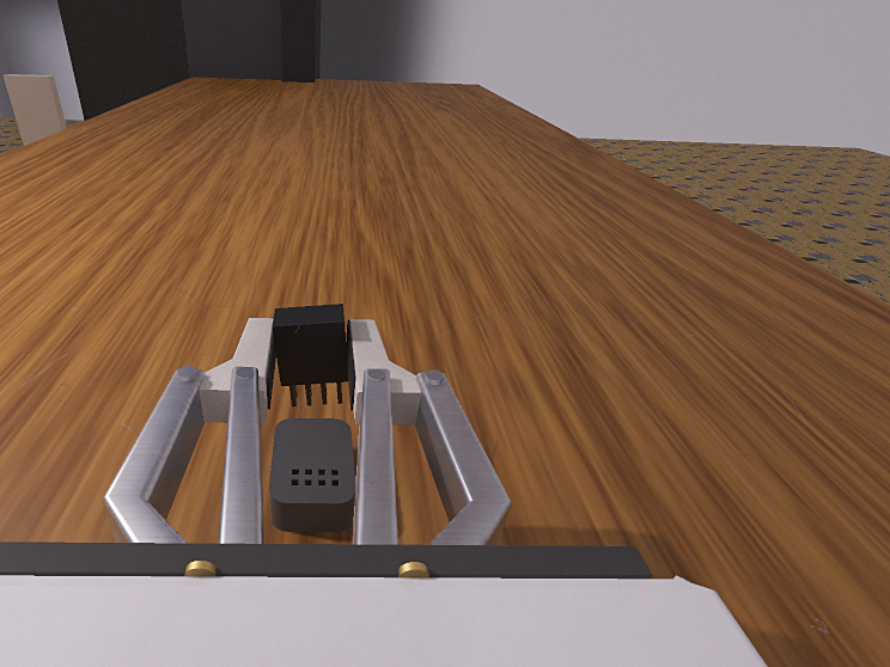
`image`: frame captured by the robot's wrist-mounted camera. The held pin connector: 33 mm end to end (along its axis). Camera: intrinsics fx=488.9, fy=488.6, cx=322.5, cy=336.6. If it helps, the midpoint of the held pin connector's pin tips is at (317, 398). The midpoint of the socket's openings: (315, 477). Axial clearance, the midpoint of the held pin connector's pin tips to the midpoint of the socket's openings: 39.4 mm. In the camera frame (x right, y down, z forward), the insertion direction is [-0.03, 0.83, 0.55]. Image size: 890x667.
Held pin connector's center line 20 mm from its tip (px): (312, 349)
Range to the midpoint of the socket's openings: 19.4 cm
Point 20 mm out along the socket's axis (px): (316, 439)
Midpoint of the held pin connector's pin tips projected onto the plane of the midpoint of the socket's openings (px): (315, 477)
